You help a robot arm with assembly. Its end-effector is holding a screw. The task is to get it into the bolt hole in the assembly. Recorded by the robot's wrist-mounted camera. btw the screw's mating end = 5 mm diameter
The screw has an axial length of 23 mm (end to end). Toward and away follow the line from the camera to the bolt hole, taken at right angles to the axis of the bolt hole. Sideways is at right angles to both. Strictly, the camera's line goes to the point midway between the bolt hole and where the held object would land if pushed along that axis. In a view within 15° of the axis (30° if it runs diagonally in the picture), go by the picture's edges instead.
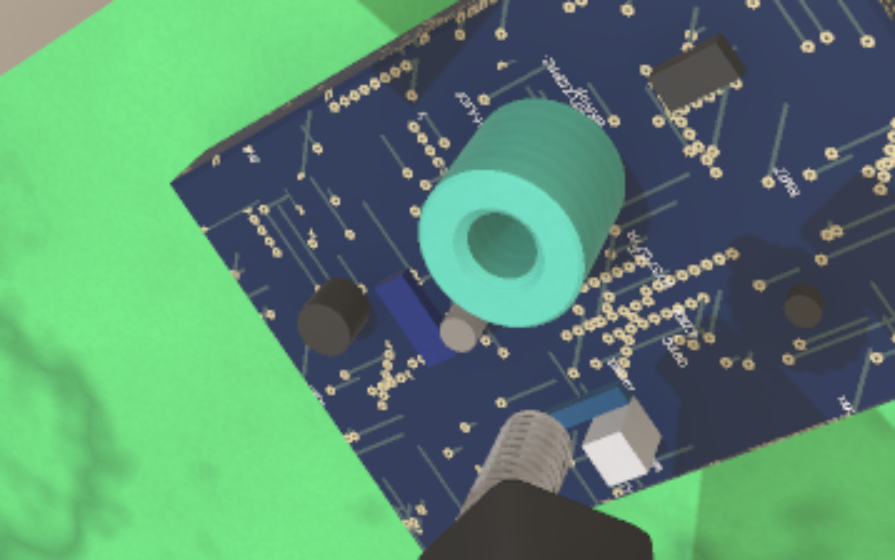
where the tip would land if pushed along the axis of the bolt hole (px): (637, 229)
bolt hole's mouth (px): (498, 252)
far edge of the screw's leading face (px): (523, 466)
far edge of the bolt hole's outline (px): (484, 278)

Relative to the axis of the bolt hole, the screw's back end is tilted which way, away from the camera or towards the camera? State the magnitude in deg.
3 degrees towards
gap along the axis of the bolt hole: 27.0 mm
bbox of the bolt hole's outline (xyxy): [463, 218, 533, 285]
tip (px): (538, 441)

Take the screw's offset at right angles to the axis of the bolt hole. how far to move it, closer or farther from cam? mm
farther, 9.4 mm
